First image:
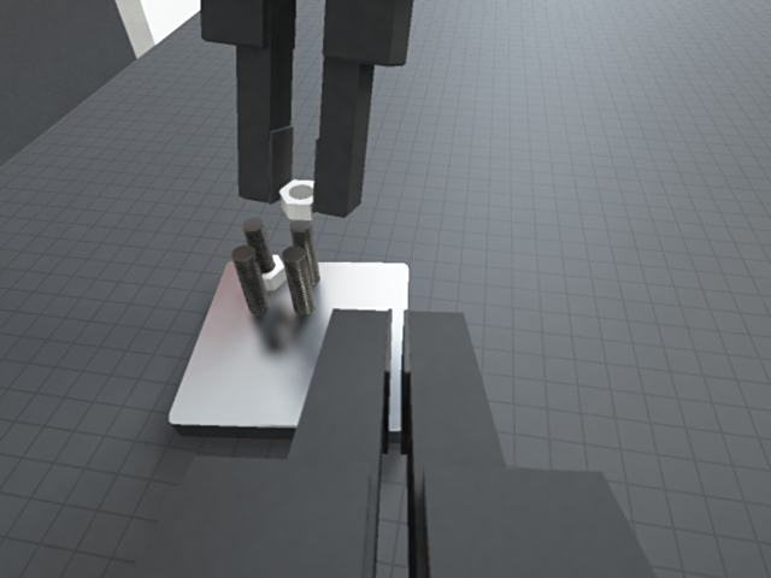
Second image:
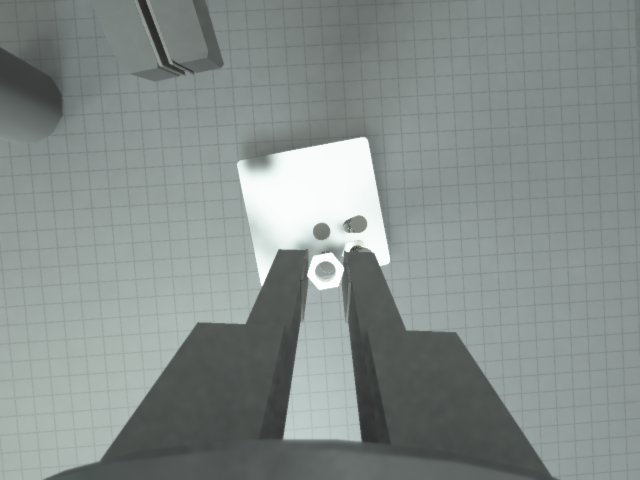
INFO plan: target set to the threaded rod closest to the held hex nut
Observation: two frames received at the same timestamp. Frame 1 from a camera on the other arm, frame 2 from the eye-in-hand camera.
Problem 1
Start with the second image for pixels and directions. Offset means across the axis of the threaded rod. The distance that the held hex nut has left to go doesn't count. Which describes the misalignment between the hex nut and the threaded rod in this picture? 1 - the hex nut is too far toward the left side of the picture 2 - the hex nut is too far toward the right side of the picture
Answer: 1
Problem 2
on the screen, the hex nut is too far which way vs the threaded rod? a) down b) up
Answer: a
